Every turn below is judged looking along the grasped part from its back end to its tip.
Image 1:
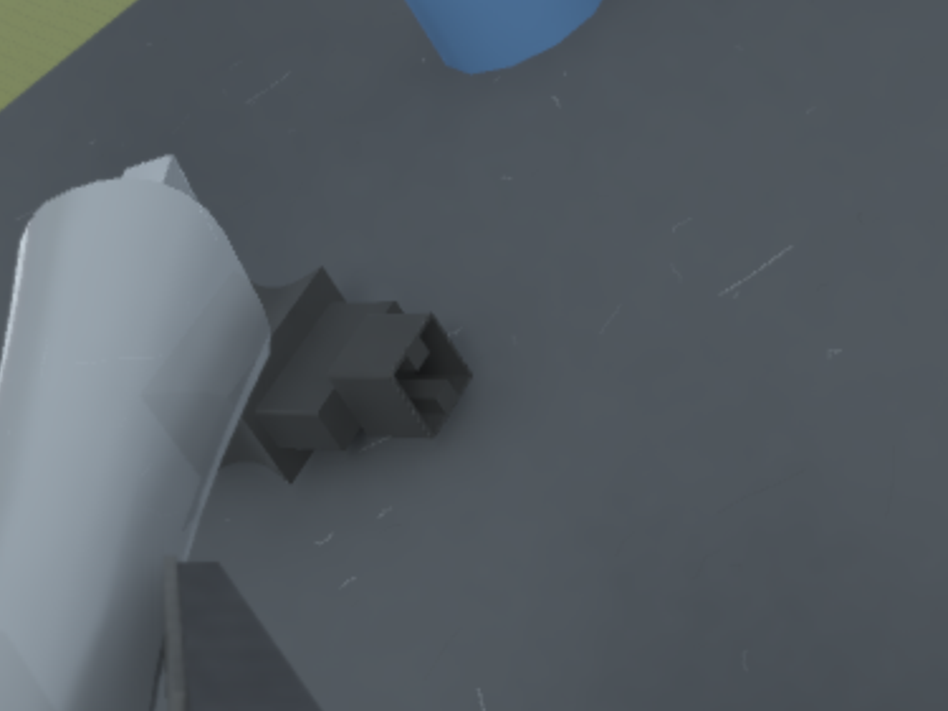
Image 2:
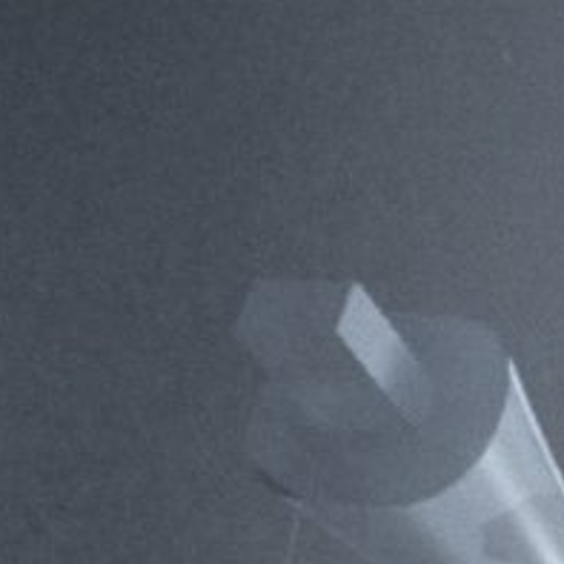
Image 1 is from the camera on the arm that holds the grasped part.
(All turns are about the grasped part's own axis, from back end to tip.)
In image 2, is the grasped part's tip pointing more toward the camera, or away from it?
toward
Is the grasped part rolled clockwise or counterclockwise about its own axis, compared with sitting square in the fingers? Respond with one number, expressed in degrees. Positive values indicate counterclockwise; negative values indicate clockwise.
26
